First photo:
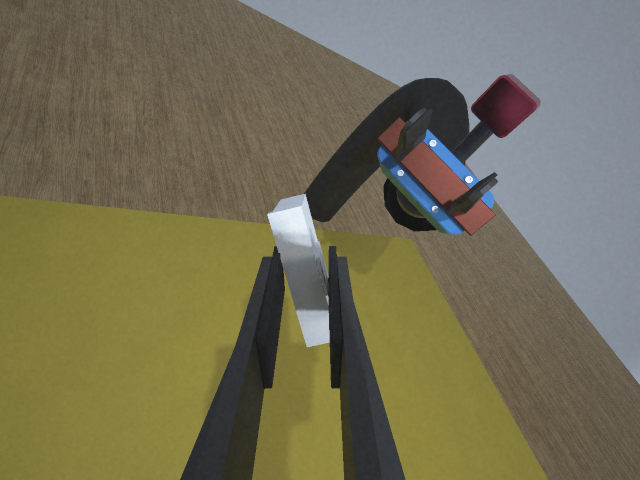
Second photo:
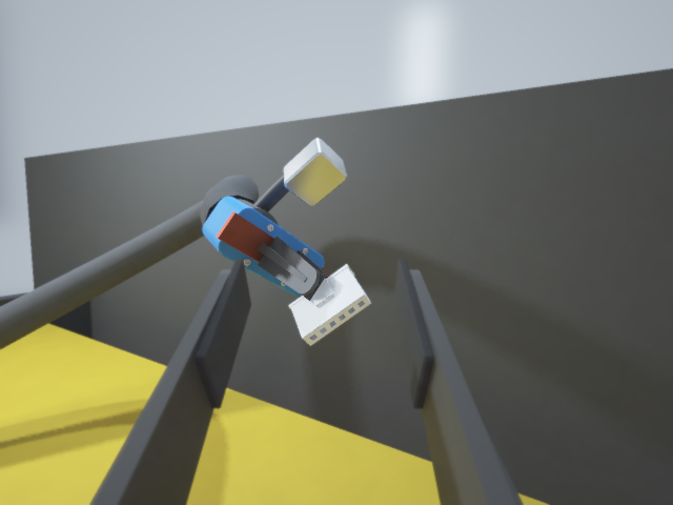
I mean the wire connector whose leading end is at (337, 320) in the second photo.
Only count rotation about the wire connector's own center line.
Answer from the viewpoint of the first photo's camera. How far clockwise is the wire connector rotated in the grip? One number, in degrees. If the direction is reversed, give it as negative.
-14

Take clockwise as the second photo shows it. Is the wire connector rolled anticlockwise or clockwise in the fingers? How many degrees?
clockwise, 14°

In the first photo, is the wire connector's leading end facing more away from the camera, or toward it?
away

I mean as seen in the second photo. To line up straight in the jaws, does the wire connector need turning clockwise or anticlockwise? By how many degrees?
anticlockwise, 14°

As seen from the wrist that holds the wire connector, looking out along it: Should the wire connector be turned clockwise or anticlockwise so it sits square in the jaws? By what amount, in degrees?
clockwise, 14°
